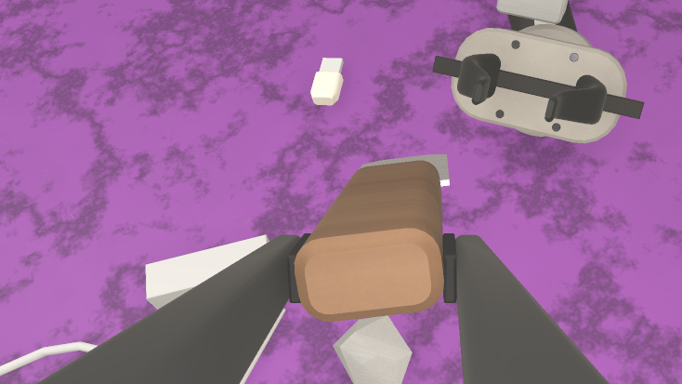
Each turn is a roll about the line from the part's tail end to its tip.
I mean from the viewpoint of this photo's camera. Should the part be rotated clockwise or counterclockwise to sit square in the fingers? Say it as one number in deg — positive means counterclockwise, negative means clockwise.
-7
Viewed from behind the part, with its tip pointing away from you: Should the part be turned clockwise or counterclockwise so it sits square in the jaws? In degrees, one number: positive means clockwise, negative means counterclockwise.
7
